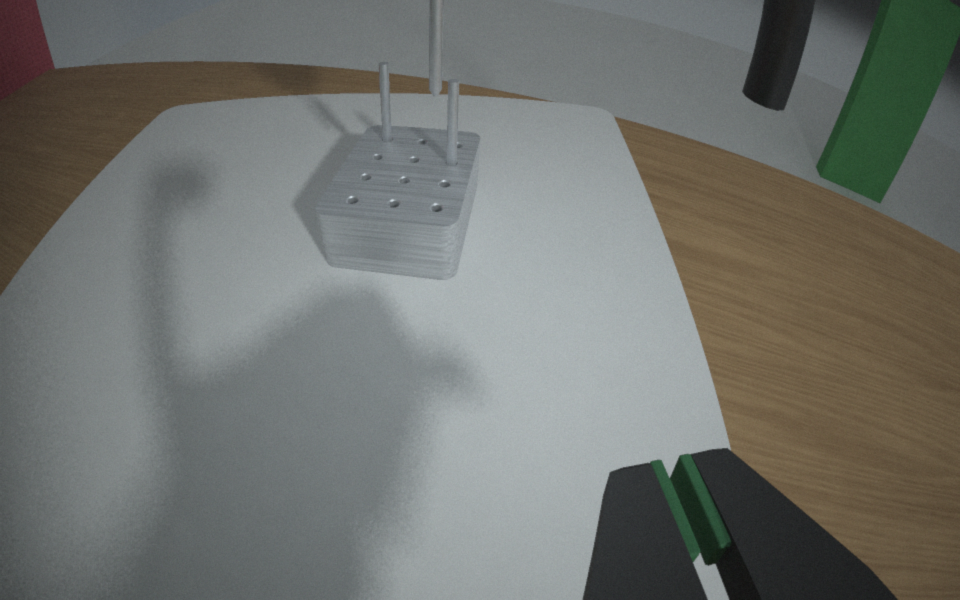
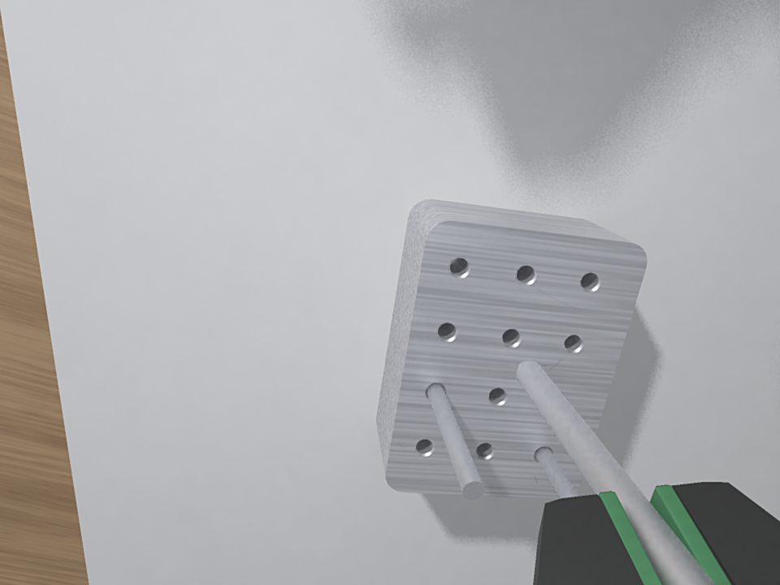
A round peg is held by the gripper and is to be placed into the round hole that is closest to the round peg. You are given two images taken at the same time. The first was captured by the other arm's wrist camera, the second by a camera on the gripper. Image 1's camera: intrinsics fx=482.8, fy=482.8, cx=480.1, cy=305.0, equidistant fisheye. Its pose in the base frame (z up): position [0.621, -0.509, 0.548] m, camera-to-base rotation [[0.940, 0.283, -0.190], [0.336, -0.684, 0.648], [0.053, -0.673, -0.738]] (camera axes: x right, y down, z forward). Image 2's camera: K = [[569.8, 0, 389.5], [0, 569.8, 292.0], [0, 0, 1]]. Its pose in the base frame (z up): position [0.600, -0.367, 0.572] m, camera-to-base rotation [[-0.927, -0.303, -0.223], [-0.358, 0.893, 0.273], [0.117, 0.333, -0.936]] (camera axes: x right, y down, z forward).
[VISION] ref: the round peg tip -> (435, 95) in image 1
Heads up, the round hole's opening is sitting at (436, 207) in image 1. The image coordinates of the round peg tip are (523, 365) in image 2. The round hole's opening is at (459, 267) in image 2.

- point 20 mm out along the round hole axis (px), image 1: (436, 172)
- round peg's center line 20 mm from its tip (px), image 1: (435, 52)
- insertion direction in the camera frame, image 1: [-0.05, 0.67, 0.74]
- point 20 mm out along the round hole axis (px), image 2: (476, 288)
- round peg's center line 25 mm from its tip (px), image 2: (571, 430)
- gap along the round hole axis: 57 mm
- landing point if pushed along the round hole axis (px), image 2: (461, 282)
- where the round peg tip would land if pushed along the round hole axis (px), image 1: (435, 201)

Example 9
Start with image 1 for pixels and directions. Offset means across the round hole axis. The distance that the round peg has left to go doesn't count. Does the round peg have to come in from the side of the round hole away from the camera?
Yes

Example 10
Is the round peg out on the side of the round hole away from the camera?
Yes

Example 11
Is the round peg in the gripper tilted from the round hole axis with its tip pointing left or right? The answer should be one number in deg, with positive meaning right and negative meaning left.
0

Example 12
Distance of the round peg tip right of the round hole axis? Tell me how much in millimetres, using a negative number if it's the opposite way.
-1

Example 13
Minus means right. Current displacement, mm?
1 mm

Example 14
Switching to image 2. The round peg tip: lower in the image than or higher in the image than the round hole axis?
lower

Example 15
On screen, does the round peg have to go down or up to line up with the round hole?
Up
